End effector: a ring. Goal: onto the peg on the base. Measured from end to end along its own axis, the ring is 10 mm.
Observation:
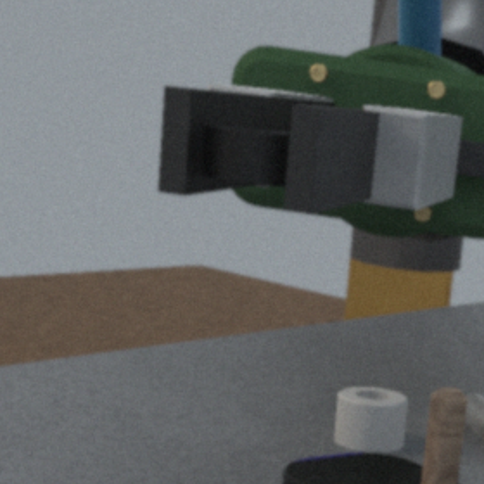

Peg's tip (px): (450, 389)
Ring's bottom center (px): (253, 181)
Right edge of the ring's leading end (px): (302, 185)
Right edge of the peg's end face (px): (461, 390)
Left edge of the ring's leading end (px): (202, 176)
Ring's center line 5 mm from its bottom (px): (254, 155)
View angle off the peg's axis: 77°
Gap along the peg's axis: 36.6 mm
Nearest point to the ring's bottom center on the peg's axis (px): (470, 210)
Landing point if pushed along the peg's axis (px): (241, 359)
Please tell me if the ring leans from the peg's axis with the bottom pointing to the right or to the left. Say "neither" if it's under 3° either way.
neither
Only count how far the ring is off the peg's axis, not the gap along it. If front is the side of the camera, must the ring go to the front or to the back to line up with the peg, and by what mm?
To the front, 10.1 mm.
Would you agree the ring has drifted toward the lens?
No
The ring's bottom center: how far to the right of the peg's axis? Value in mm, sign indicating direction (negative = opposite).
-43.0
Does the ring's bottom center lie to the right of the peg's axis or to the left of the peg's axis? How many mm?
Left, 43.0 mm
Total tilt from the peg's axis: 1°
